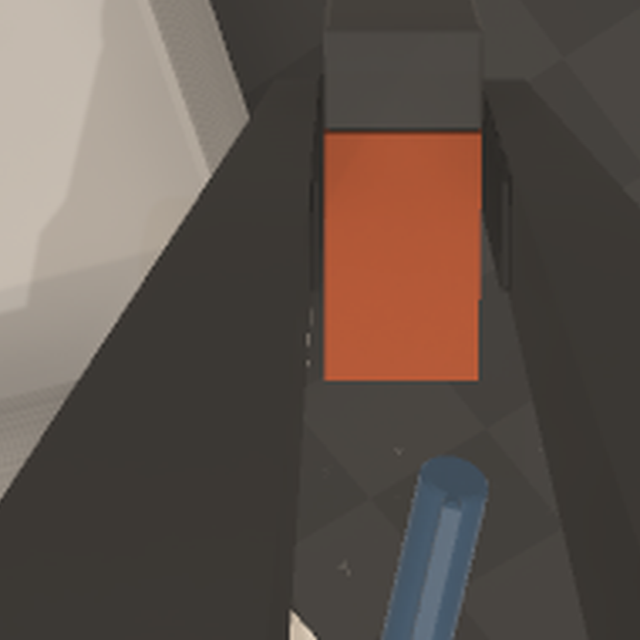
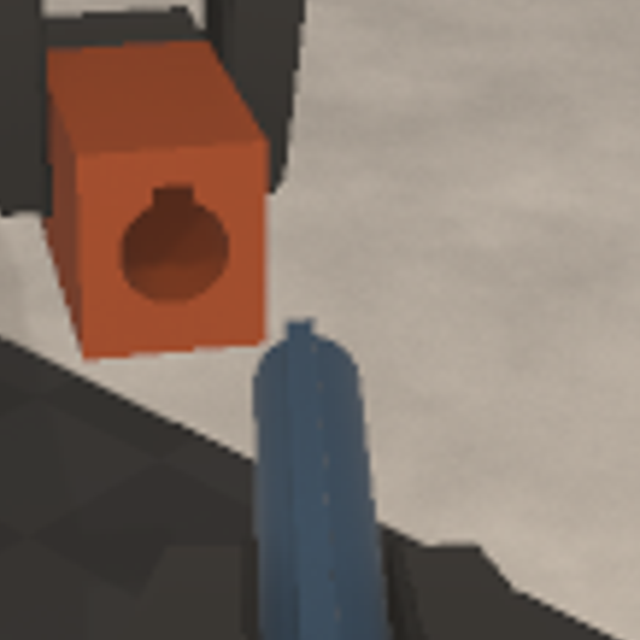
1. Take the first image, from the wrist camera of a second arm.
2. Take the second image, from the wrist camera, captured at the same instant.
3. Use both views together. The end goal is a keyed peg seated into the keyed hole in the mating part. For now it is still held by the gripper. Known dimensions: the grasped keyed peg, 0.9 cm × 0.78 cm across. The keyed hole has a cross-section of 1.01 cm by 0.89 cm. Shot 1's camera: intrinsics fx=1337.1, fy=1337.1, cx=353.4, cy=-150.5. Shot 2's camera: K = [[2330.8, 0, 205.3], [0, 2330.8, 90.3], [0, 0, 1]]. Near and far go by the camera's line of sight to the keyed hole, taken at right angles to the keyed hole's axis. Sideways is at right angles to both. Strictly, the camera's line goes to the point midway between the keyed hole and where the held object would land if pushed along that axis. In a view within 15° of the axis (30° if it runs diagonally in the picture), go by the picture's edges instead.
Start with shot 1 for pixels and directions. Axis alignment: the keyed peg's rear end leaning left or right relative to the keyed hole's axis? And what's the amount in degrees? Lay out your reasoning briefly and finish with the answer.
Tip at [455, 475]
20 mm back along its center line: [418, 632]
If it were straight, that would be at [452, 634]
The difference has a component of 34.4 px left
At about 8.89 px/mm, that's 34.4 / 8.89 = 3.9 mm
Its rear end leans asin(3.9 / 20) = 11° that way, so its tip points right
So: left, 11°
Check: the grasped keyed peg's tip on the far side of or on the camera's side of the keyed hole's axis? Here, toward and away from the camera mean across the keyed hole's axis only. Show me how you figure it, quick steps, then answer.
Shot 1: tip at [455, 475], keyed hole at [398, 333]
Shot 2: tip at [306, 380], keyed hole at [174, 252]
Let g be the gap along the axis, d the offset away from shot 1's camera, and s the offset to the right in shot 1
s ≈ 6.3 mm
In shot 1 it looks 14.6 mm out along the axis: 0.86 g - 0.51 d + 0.01 s = 14.6
In shot 2 it looks 12.4 mm out along the axis: 0.43 g + 0.86 d + 0.27 s = 12.4
Solving: g = 18.7 mm, d = 3.1 mm
So: far side
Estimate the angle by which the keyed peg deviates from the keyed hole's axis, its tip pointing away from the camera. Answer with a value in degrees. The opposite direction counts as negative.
1
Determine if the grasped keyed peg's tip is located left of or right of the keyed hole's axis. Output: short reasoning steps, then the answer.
Tip at [455, 475], keyed hole at [398, 333]
Gap along the axis ≈ 18.7 mm
Pushed straight in, it lands at [457, 319]
Its miss has a component of 58.9 px right
Scale that way ≈ 9.41 px/mm
Offset = 58.9 / 9.41 = 6.3 mm
So: right
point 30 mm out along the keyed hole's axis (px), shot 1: [397, 584]
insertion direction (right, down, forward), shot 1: [0.00, -0.98, -0.18]
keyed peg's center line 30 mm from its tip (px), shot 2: [321, 602]
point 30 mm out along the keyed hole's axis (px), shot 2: [250, 426]
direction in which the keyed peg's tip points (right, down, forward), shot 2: [0.01, -0.33, 0.94]
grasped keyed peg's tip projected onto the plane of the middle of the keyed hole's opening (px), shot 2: [254, 277]
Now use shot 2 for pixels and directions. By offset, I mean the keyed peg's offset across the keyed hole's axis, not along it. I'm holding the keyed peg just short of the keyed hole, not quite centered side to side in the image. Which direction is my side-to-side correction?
Leftward.
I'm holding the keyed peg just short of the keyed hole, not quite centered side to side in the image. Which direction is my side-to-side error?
Rightward.
